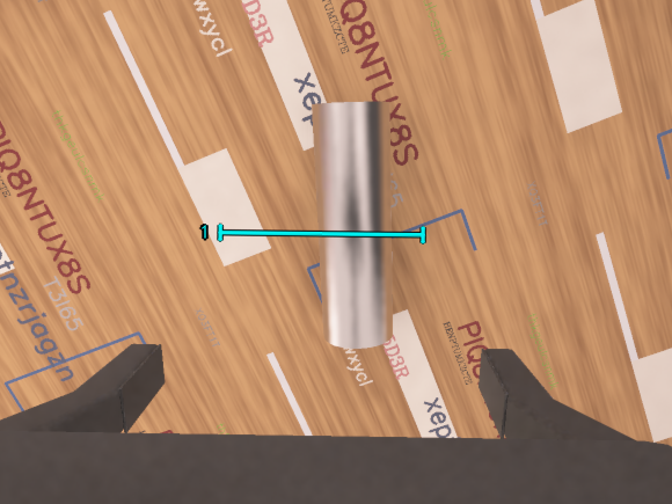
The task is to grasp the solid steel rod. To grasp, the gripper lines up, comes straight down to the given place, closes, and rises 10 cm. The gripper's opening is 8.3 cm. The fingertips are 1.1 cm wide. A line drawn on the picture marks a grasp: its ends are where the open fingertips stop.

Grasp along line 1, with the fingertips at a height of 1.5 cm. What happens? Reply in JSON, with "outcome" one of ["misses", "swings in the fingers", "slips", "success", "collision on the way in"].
{"outcome": "success"}
